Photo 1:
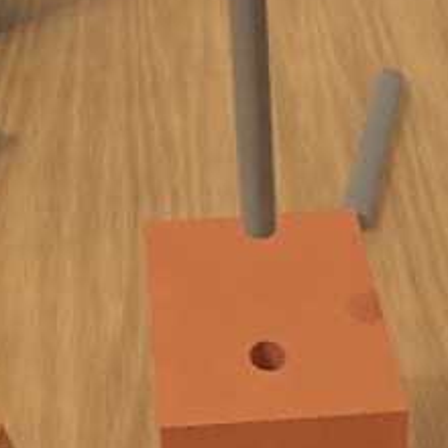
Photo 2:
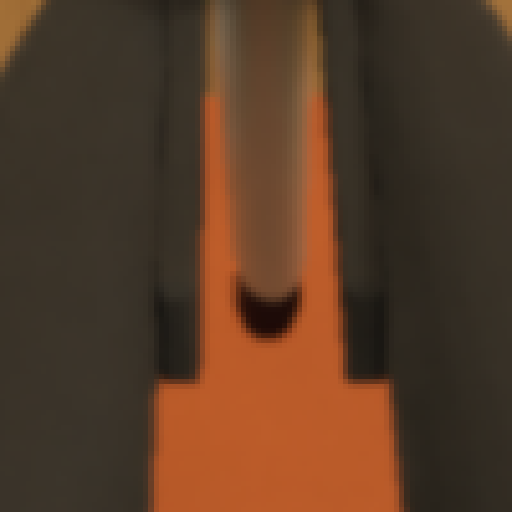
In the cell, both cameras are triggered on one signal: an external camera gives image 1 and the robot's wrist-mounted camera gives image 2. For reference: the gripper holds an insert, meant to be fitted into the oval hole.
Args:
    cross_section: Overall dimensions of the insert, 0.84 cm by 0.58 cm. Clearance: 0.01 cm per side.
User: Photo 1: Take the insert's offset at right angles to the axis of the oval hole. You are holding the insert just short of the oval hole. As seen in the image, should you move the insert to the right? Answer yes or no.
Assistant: Yes

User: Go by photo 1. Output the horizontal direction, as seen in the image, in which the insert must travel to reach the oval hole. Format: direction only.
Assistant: right

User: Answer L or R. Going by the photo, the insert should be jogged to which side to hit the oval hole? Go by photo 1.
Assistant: R

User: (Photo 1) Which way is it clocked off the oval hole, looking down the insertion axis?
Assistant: Counterclockwise

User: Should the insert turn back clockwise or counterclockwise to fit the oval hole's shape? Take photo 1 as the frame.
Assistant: clockwise

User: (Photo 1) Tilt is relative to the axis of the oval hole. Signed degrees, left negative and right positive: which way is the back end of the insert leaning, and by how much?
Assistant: -1.6°

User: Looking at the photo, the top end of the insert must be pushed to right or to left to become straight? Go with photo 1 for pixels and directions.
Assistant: right

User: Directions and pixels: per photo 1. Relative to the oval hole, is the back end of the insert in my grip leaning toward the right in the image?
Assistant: No

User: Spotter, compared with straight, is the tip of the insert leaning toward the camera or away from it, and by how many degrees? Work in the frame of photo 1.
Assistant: Away from the camera, 2.0°

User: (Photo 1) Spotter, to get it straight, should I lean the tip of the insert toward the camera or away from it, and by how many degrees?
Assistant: Toward the camera, 2.0°

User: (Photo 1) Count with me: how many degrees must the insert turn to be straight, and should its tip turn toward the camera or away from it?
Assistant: 2.0 degrees, toward the camera.

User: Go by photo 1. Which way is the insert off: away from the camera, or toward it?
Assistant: away
